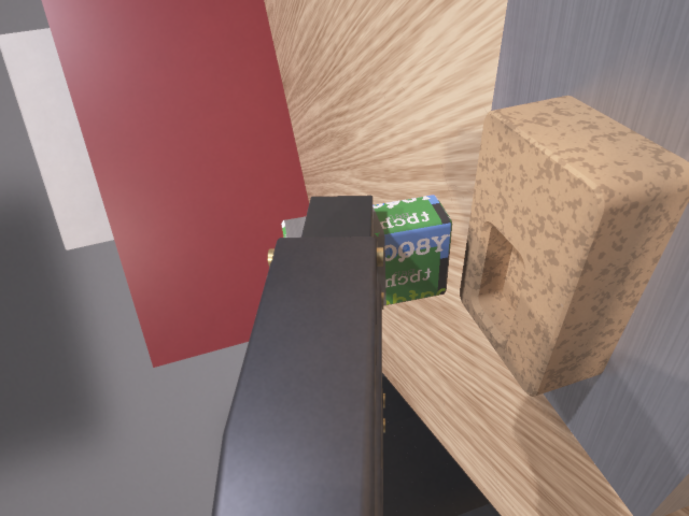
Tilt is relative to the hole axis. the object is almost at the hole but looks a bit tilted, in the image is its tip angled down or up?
its tip is angled down.

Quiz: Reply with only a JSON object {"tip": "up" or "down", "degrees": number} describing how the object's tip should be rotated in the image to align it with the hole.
{"tip": "up", "degrees": 4}

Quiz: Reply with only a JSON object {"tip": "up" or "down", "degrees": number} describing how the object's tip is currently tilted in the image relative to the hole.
{"tip": "down", "degrees": 4}

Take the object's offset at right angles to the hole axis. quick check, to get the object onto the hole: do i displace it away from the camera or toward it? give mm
toward the camera, 17.0 mm

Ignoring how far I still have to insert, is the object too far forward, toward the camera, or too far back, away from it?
It's too far back.

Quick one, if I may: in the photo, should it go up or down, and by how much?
Down, 18.4 mm

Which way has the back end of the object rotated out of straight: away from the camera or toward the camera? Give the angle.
Away from the camera, 5°
